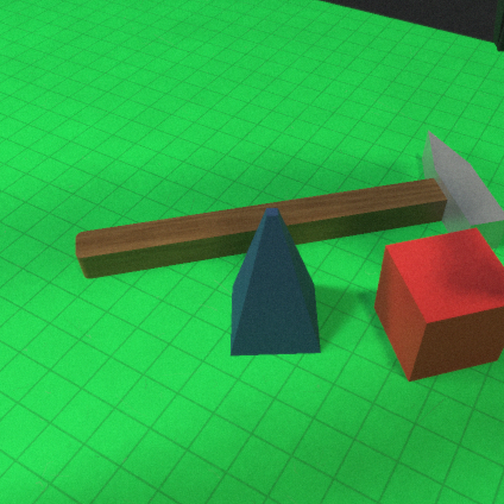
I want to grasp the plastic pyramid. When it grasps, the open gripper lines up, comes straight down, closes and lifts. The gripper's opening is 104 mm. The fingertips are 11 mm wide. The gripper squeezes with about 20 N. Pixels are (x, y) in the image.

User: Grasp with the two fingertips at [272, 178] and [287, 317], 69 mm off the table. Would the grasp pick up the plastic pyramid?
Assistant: Yes.
